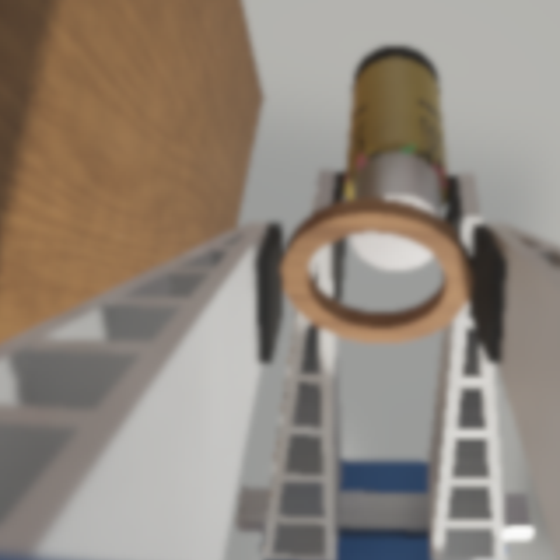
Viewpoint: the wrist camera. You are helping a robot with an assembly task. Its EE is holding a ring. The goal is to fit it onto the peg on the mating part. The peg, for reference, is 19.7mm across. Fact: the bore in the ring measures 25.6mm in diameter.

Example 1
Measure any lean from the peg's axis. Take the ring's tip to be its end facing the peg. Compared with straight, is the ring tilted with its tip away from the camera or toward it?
It's tilted with its tip toward the camera.
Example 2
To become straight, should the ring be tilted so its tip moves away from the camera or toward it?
It should be tilted so its tip moves away from the camera.
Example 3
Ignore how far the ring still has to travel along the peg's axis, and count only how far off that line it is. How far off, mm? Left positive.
3.7 mm
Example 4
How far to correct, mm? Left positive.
-3.7 mm
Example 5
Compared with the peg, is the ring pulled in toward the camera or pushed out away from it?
Pulled in
